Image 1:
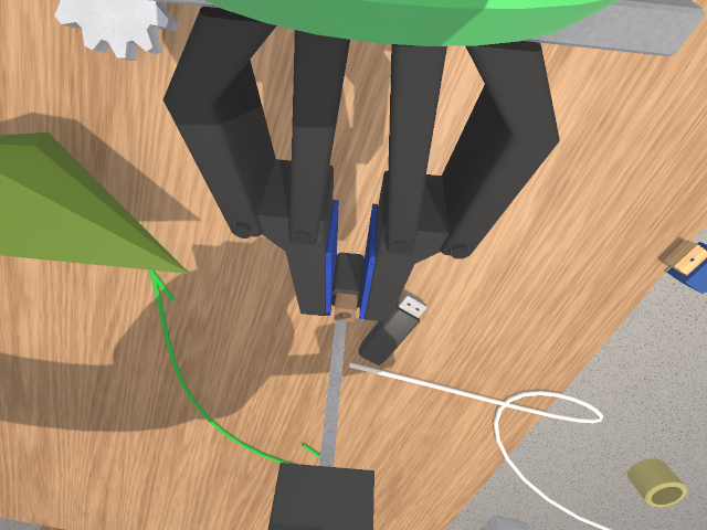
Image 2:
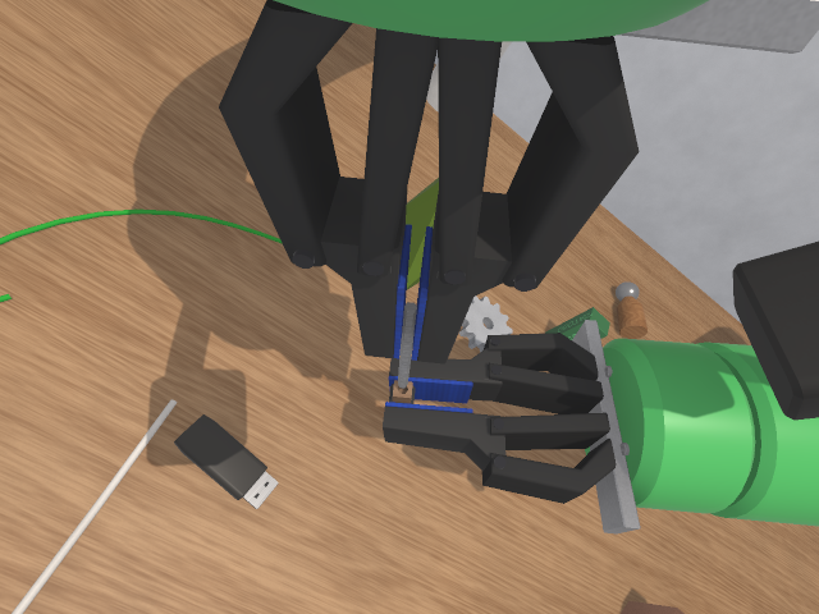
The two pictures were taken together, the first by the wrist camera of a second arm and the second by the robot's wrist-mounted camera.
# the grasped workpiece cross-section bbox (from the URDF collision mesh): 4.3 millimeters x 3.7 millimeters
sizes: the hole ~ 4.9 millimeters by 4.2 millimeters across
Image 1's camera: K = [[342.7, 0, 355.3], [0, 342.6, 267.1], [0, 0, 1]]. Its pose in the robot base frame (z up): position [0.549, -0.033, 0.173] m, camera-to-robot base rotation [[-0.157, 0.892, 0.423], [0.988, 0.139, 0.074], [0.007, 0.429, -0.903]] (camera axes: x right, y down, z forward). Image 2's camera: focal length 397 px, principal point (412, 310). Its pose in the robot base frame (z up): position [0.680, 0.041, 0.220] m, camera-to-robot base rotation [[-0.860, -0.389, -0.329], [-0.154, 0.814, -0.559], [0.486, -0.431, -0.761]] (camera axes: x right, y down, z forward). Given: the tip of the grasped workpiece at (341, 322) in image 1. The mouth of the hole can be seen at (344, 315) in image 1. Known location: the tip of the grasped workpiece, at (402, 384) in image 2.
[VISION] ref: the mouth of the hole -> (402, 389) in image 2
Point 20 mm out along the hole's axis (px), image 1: (339, 371)
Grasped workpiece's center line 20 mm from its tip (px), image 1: (335, 380)
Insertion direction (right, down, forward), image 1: [0.06, -0.78, 0.63]
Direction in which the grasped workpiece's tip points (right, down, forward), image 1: [0.06, -0.78, 0.63]
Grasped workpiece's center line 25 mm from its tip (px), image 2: (405, 357)
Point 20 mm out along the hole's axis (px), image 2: (405, 368)
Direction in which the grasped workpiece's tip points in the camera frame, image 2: [-0.06, 0.56, 0.83]
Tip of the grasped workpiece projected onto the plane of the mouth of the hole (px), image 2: (402, 386)
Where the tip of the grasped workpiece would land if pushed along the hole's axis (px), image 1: (341, 315)
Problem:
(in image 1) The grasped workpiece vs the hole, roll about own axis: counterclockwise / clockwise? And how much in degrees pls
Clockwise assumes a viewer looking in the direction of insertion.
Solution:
Can't tell exactly from this view: somewhere between 26° clockwise and 4° counterclockwise. A closer look or another angle would help.
